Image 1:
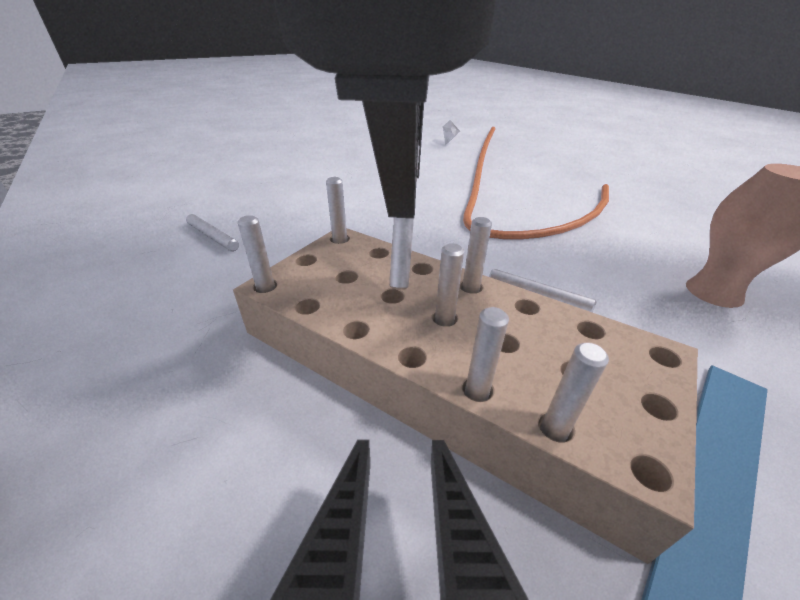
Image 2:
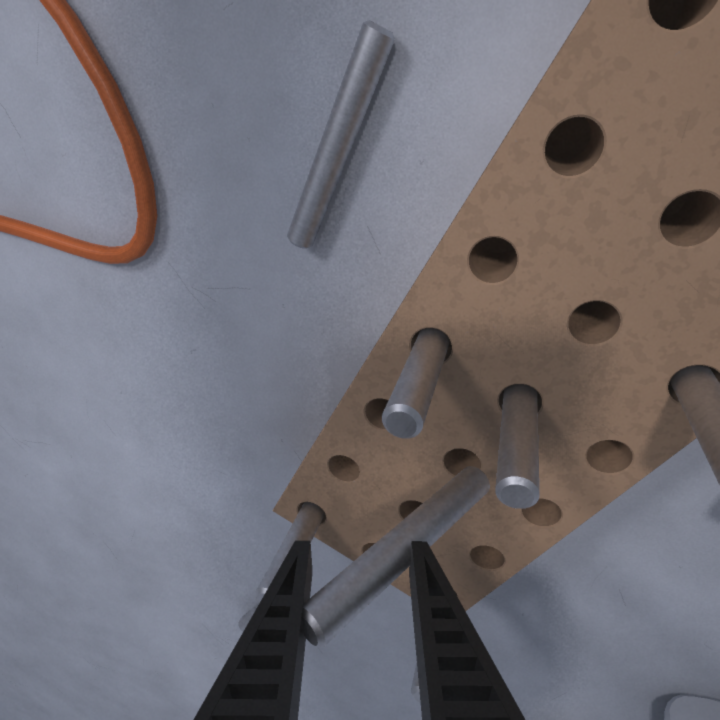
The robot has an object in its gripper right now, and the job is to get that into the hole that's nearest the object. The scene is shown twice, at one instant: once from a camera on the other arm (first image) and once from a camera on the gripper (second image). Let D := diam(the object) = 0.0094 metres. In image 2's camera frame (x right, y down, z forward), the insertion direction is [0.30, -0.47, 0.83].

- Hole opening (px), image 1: [392, 295]
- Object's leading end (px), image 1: [398, 288]
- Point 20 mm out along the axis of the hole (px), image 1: [392, 262]
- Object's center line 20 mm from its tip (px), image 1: [401, 246]
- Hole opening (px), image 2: [461, 464]
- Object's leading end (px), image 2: [478, 478]
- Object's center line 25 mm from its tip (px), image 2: [426, 524]
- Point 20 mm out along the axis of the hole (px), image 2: [453, 509]
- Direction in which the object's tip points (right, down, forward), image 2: [0.70, -0.34, 0.62]
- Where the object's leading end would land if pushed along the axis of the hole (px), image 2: [480, 458]
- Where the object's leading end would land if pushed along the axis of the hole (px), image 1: [398, 303]
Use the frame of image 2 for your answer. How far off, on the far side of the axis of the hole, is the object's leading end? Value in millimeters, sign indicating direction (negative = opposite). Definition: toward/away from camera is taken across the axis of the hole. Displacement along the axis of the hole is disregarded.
-3.7
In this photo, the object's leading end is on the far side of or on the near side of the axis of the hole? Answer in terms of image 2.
Near side
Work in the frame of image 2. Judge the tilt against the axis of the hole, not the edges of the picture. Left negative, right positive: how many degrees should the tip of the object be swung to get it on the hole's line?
-28°
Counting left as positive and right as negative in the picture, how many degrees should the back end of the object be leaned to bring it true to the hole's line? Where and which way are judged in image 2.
-28°
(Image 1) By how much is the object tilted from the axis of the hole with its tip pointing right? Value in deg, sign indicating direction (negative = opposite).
-4
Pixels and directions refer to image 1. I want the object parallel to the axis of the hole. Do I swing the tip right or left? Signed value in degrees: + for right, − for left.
+4
